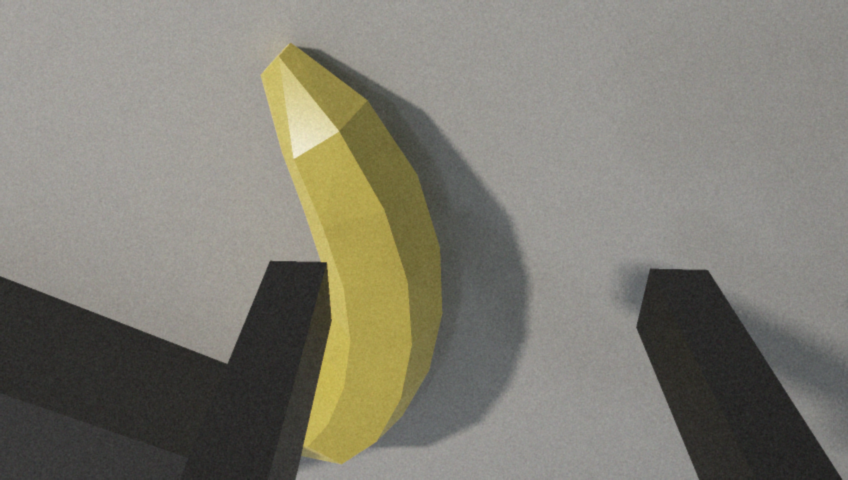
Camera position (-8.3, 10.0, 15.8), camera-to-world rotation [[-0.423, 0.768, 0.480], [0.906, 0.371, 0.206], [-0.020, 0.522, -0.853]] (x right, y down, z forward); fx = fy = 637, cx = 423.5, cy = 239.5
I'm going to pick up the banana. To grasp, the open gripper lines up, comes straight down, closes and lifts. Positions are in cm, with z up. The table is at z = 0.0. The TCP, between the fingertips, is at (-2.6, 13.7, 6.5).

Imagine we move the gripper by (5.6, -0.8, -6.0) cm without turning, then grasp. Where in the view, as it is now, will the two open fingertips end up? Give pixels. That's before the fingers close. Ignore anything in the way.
(270, 299) and (456, 303)

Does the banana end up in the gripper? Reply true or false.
true
